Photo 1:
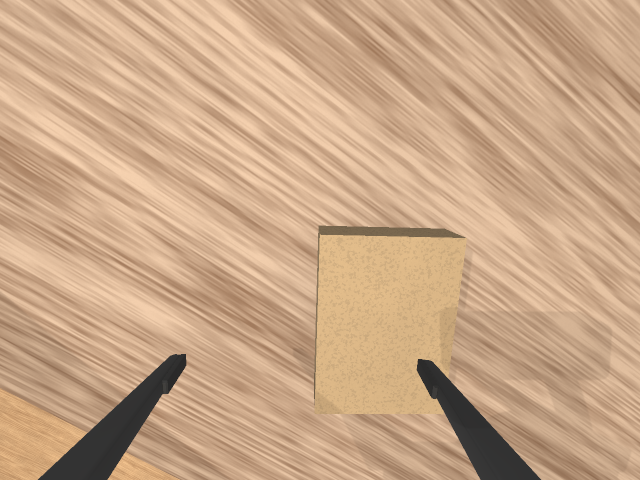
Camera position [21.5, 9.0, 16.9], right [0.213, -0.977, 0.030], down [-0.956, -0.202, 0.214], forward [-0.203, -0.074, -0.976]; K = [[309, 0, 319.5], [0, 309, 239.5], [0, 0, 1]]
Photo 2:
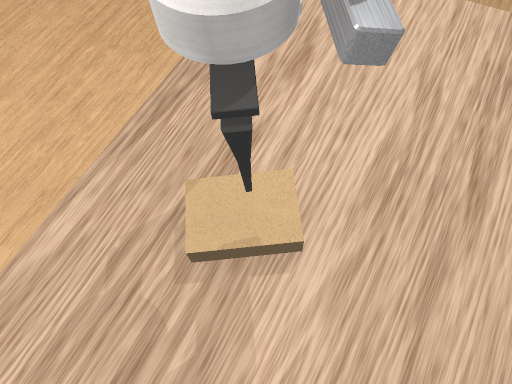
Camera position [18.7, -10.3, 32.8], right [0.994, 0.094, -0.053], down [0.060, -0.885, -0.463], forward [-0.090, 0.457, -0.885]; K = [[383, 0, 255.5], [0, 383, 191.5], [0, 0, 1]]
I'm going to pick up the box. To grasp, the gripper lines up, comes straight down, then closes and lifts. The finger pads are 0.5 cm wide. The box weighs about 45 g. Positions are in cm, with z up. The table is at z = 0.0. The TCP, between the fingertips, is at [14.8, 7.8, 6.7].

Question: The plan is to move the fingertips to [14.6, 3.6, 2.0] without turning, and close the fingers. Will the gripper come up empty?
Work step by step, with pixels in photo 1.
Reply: Open fingertips: [303, 323] and [462, 327]
Their height above the table: 2.0 cm
Way in: clear.
The fingers overlap it by 0.6 cm from their tips.
Width at the pads: 7.0 cm
Once gripped, the pads press on it head-on.
Weight: about 45 g
Center of mass: [380, 319], 0.0 cm horizontally from the middle of where it's gripped
The pads can hold that.
Answer: No

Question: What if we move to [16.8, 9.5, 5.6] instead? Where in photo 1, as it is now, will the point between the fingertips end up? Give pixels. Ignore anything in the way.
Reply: [272, 292]

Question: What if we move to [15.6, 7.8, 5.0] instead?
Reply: [308, 320]
